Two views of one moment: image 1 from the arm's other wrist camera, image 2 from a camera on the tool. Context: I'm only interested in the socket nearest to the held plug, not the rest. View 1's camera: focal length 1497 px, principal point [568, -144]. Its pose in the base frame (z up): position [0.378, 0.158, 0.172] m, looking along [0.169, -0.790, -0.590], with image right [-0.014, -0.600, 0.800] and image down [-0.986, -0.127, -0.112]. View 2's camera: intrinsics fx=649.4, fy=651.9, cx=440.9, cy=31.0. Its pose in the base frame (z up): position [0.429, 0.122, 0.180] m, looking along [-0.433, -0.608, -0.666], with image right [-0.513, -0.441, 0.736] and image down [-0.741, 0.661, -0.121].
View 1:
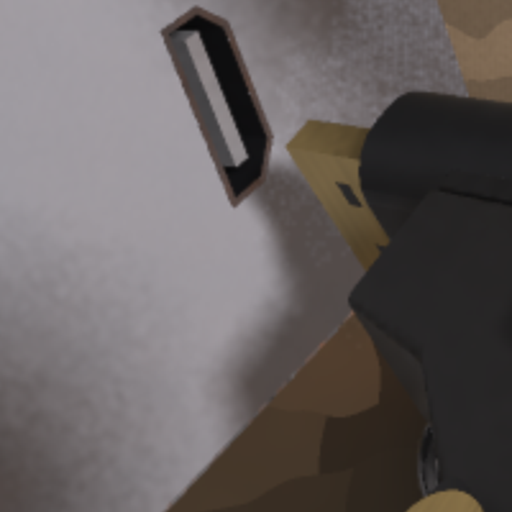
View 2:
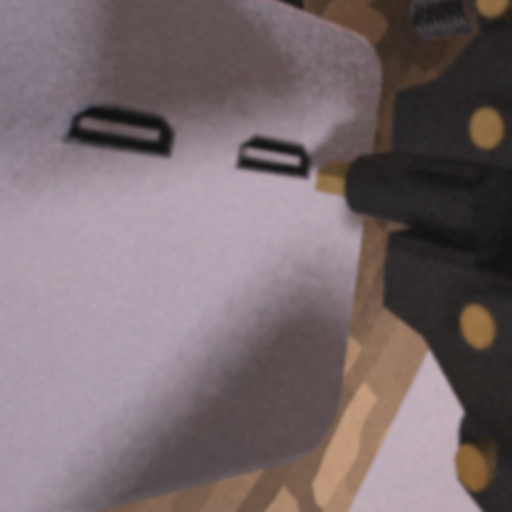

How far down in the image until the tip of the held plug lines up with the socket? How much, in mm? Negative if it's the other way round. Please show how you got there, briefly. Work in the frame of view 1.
Leading end at [347, 194], socket at [224, 100]
Gap along the axis ≈ 11.2 mm
Pushed straight in, it lands at [239, 182]
Its miss has a component of 80.0 px down in the image
Scale that way ≈ 13.44 px/mm
Offset = 80.0 / 13.44 = 6.0 mm
Answer: -6.0
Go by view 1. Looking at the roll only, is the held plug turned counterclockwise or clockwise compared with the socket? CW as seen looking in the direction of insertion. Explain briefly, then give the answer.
Across its leading end, its midline runs from [328, 217] to [366, 171]
Matched to the socket, that would run from [325, 212] to [368, 176]
So it's rolled about 11° counterclockwise
Answer: Counterclockwise
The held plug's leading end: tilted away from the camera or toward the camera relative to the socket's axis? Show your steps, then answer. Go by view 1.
If it were straight, the held plug would be seen about 48° from end-on
It's seen about 43° from end-on
Its tail end leans 48 - 43 = 5° toward the camera, so its leading end points away from the camera
Answer: Away
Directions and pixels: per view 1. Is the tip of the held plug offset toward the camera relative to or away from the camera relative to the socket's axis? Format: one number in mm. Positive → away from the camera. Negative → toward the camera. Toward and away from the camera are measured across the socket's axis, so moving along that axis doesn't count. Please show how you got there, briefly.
View 1: leading end at [347, 194], socket at [224, 100]
View 2: leading end at [347, 172], socket at [277, 156]
Let g be the gap along the axis, d the offset away from view 1's camera, and s the offset downward in view 1
s ≈ 6.0 mm
In view 1 it looks 9.3 mm out along the axis: 0.68 g + 0.74 d - 0.03 s = 9.3
In view 2 it looks 2.2 mm across the axis (down is positive): -0.72 d + 0.7 s = 2.2
Solving: g = 10.9 mm, d = 2.8 mm
Answer: +2.8
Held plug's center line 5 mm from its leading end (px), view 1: [395, 203]
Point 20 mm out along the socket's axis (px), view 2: [359, 159]
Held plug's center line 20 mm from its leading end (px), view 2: [439, 190]
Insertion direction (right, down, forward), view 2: [-0.78, 0.10, 0.61]
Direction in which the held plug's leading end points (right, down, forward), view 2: [-0.77, 0.01, 0.64]
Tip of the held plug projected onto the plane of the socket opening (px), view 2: [304, 170]
